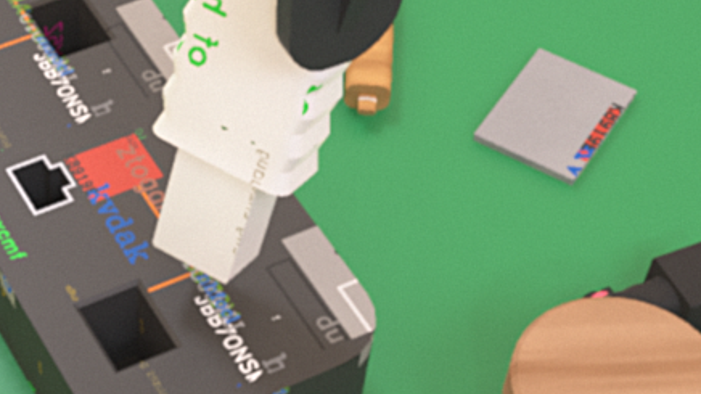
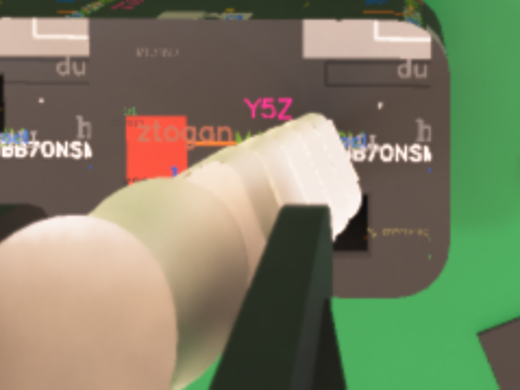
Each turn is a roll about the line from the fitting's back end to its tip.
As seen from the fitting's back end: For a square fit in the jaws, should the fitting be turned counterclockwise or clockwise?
Clockwise
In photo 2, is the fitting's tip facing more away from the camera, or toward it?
Away
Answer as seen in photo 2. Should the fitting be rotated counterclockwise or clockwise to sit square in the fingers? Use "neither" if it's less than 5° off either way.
Clockwise
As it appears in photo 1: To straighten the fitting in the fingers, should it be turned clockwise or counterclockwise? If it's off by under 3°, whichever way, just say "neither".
Clockwise
